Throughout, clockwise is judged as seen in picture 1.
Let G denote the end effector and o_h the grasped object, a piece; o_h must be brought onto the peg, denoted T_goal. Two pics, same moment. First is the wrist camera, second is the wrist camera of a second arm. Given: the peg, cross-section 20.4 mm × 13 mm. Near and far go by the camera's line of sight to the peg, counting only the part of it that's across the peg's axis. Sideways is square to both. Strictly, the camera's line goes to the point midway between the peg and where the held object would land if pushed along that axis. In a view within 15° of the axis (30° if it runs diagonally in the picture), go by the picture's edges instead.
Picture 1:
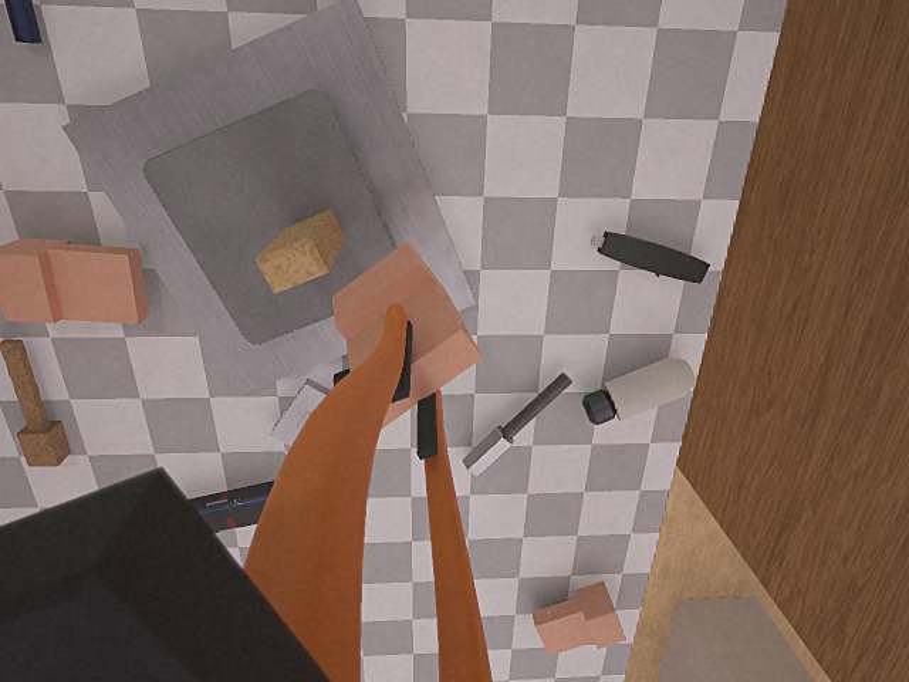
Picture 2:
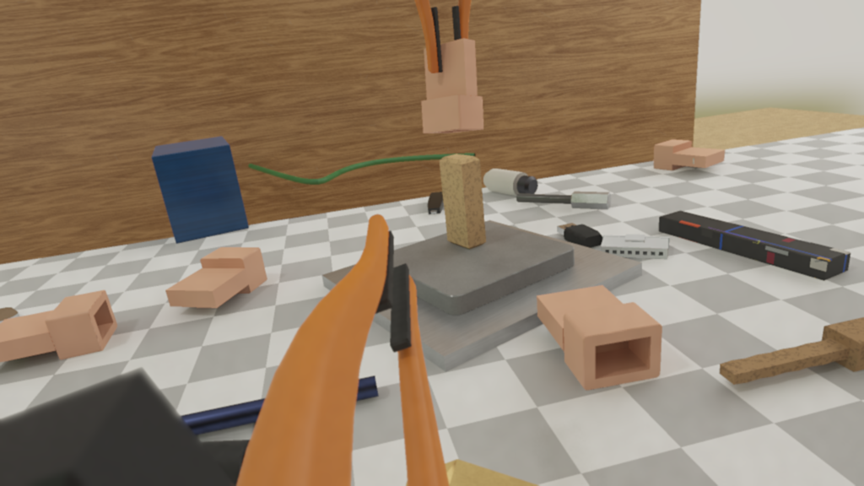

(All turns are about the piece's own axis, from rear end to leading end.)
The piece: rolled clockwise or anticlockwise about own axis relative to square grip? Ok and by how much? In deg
Anticlockwise, 14°
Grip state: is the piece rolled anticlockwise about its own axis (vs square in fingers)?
Yes
